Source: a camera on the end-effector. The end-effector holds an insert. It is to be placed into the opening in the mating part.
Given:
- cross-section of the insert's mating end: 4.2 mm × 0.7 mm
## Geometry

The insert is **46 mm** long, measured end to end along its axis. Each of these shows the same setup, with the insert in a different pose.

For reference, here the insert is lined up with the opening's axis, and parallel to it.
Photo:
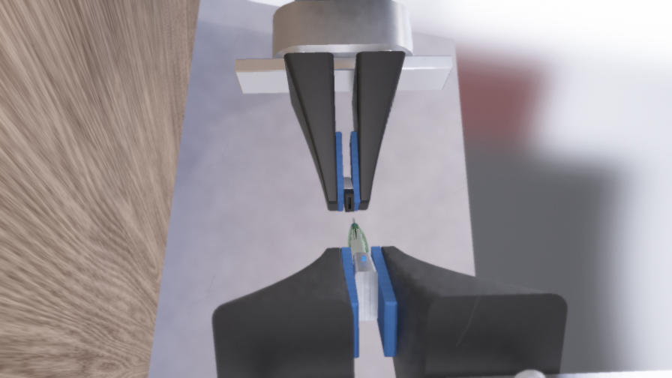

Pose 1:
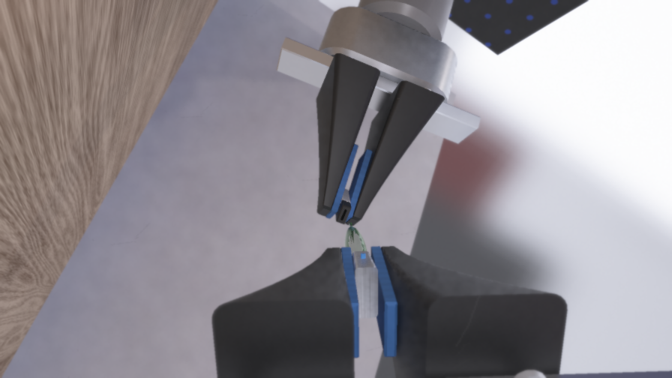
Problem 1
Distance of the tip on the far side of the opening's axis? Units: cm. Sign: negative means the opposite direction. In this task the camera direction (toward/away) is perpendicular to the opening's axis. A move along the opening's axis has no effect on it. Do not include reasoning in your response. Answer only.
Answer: -0.30
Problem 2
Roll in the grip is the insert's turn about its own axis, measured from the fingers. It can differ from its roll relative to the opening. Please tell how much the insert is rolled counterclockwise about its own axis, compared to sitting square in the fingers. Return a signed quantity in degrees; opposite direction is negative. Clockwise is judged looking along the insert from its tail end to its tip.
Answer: 0
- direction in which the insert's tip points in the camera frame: [-0.05, -0.22, 0.97]
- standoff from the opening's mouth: 2.25 cm

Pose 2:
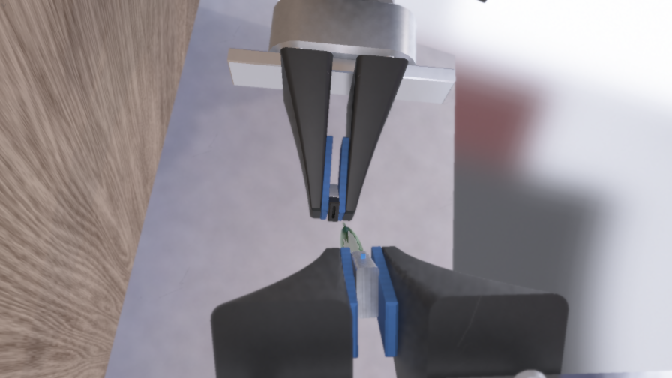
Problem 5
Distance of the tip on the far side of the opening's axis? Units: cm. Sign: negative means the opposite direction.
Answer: 0.16
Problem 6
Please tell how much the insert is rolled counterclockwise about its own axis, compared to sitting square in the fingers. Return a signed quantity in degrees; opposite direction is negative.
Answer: 0
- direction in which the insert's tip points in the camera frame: [-0.10, -0.22, 0.97]
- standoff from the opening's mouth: 1.21 cm

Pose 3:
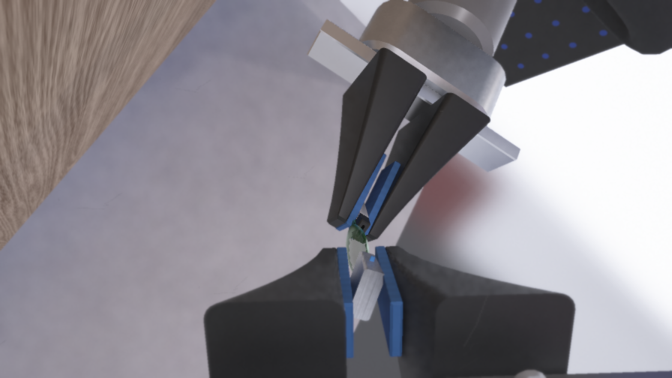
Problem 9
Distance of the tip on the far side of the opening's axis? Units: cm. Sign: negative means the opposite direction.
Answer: -0.23
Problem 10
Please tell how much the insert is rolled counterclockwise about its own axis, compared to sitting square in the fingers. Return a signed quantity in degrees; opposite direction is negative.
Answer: -19
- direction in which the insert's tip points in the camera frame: [-0.04, -0.25, 0.97]
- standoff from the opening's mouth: 0.02 cm

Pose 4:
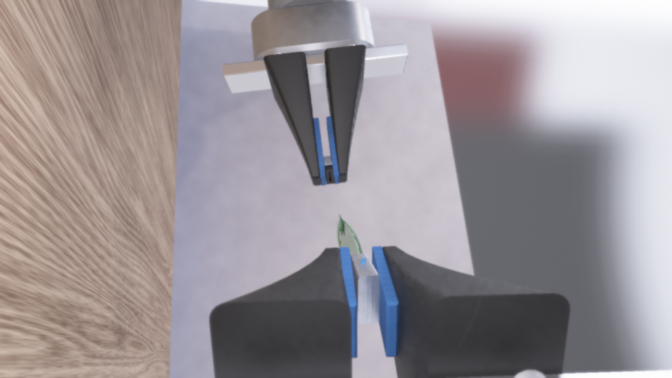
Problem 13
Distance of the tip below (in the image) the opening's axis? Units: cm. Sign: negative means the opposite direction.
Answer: -0.13
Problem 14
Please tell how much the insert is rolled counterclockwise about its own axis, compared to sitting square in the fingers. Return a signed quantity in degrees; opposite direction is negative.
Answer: 0
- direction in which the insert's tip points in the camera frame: [-0.13, -0.31, 0.94]
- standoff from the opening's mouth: 5.69 cm

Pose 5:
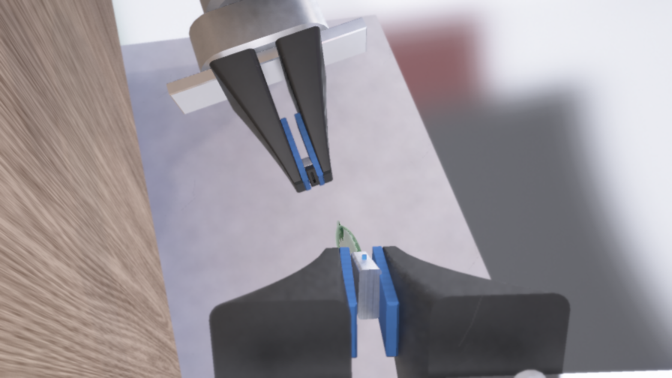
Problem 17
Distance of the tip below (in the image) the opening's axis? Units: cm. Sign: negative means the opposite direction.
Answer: 0.84
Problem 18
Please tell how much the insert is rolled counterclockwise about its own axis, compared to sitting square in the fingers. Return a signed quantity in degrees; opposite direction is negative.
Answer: -2
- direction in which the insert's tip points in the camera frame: [-0.15, -0.24, 0.96]
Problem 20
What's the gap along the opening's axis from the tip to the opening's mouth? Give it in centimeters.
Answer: Unclear from nearly end-on: about 2.50 to 4.40 cm. A side view would help.

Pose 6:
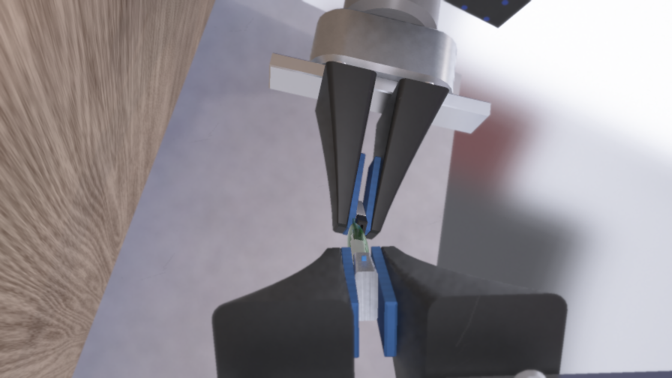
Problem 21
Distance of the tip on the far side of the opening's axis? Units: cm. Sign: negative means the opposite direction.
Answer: -0.69
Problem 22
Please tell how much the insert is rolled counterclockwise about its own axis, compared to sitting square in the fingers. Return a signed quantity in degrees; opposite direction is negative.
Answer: 0
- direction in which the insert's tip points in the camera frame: [-0.03, -0.27, 0.96]
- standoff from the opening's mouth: 1.12 cm

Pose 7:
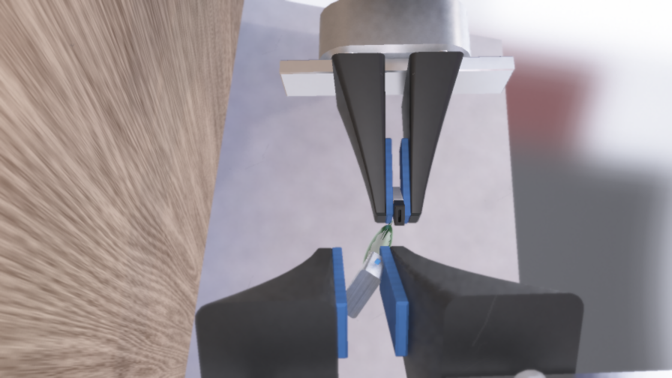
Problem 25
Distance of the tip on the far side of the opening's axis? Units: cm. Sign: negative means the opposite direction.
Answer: -0.09
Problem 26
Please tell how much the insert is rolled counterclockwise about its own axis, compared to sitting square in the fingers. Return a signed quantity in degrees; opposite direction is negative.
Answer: -31
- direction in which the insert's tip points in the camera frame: [0.25, -0.25, 0.94]
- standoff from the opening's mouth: 0.94 cm
